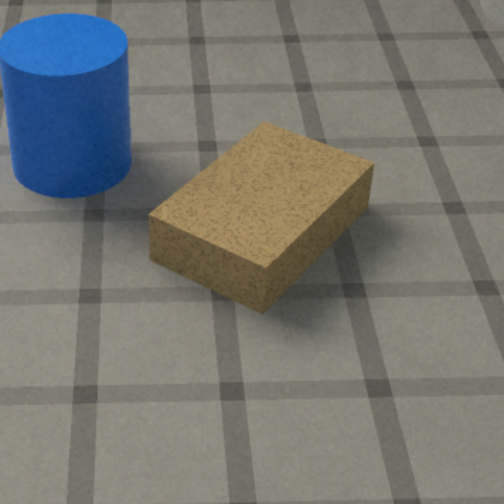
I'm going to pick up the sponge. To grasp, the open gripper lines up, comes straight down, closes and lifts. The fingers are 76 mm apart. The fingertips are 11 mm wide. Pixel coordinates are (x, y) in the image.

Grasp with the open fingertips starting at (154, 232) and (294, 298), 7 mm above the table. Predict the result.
It's held firmly, and lifts cleanly.
